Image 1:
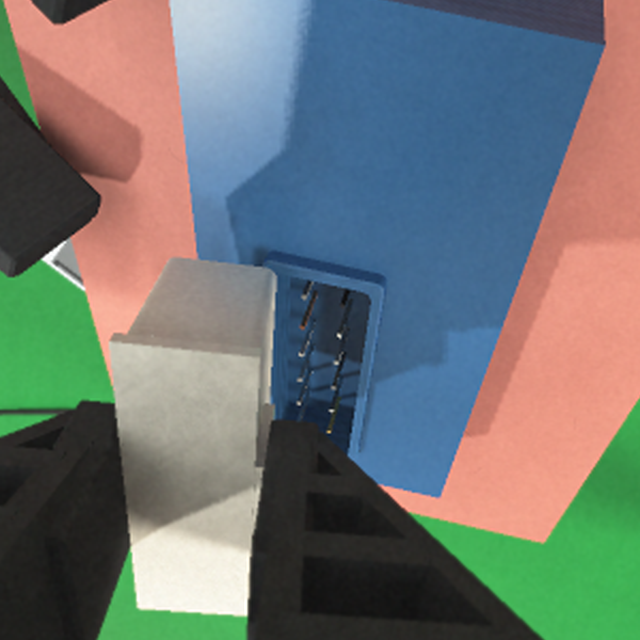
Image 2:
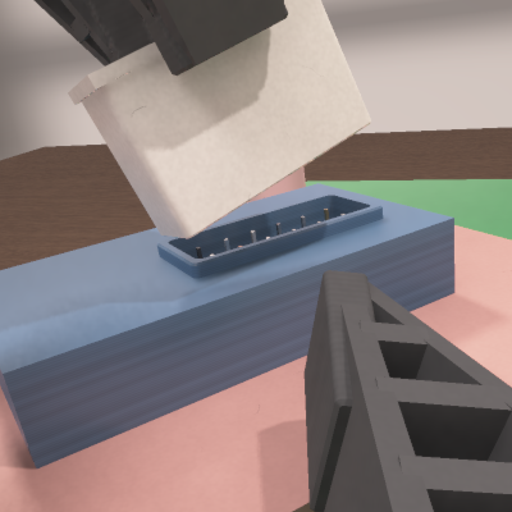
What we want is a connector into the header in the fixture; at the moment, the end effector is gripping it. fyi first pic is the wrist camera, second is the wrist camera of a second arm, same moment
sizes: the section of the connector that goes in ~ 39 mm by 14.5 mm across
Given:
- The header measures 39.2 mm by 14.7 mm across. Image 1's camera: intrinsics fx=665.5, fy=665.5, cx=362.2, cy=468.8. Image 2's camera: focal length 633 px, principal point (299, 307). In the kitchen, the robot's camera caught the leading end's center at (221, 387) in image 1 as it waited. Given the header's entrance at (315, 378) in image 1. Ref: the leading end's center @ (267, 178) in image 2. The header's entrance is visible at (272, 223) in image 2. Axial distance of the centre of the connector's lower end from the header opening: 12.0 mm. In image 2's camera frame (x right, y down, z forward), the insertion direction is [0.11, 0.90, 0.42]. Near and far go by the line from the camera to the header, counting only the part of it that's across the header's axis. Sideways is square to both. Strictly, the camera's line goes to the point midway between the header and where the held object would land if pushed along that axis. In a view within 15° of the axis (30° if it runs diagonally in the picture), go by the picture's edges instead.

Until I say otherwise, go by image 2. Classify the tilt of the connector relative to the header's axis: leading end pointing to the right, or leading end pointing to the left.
Right

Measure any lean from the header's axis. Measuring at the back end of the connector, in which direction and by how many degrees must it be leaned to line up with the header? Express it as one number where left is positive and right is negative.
-19°

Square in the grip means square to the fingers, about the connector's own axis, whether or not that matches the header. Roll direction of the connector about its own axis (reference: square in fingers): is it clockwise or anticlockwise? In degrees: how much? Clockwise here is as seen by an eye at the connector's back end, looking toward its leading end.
0 deg

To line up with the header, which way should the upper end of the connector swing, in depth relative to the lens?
Toward the lens

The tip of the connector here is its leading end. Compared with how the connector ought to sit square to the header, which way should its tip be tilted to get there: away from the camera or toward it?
Away from the camera

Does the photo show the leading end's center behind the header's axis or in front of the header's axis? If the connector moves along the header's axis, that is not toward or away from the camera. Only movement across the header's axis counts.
In front

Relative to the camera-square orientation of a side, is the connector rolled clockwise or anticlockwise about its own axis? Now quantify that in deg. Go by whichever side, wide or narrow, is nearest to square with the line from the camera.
25 deg anticlockwise
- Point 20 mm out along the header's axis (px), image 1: (283, 471)
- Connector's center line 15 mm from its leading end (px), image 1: (205, 446)
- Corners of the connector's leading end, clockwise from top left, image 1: (166, 254), (277, 268), (264, 491), (177, 483)
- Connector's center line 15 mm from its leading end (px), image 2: (225, 95)
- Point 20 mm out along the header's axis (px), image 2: (258, 119)
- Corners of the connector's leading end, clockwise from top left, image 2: (159, 236), (330, 130), (375, 121), (188, 240)
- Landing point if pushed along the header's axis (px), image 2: (276, 245)
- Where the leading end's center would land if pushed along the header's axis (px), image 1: (245, 335)
